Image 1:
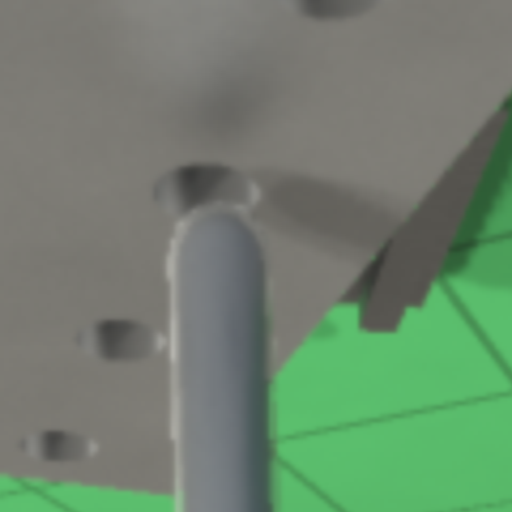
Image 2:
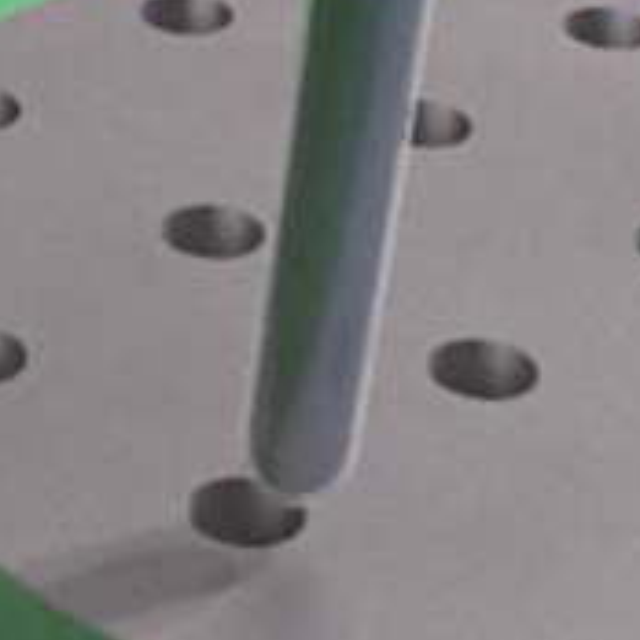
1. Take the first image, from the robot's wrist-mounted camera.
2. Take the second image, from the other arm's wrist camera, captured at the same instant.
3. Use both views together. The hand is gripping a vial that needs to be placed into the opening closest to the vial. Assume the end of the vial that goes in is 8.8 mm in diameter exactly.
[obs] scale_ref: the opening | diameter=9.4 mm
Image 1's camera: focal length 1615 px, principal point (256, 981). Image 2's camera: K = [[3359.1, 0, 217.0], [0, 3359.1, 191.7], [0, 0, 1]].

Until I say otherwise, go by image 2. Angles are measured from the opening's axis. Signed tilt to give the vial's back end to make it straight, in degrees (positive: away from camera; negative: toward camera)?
+2°

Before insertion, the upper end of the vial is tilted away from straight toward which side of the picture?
Right

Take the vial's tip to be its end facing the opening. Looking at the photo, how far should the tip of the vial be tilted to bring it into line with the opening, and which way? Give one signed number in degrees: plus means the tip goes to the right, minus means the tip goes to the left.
2°

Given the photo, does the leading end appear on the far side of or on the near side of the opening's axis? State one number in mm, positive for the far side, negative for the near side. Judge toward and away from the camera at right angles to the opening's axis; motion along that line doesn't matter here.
-2.3

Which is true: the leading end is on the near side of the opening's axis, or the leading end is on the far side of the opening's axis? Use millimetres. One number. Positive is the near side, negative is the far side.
+2.3
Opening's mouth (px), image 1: (205, 194)
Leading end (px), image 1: (218, 211)
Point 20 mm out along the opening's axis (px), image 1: (207, 412)
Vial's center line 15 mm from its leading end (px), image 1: (223, 374)
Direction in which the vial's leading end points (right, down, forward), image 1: [-0.03, -0.99, 0.12]
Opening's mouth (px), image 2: (246, 511)
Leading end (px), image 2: (290, 493)
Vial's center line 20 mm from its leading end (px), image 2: (325, 273)
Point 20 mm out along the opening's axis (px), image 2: (267, 288)
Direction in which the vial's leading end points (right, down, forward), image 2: [-0.11, 0.84, 0.53]
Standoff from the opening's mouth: 3.7 mm
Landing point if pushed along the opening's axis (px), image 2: (286, 533)
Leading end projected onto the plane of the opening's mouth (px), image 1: (218, 170)
